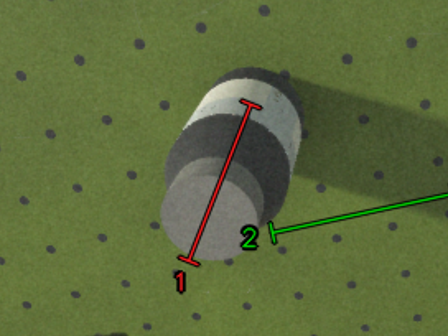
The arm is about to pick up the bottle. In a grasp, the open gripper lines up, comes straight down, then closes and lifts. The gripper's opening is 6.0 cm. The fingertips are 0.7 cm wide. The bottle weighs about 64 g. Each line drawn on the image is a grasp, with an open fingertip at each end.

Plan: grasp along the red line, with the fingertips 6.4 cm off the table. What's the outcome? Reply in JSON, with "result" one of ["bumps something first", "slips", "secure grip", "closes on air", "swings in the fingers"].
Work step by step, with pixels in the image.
Open fingertips: [188, 260] and [250, 104]
Way in: clear.
The fingers overlap it by 2.1 cm from their tips.
Width at the pads: 3.3 cm
Once gripped, the pads press on it about 30° from head-on.
Weight: about 64 g
Center of mass: [237, 154], 0.2 cm horizontally from the middle of where it's gripped
The pads can hold that.
Answer: {"result": "secure grip"}
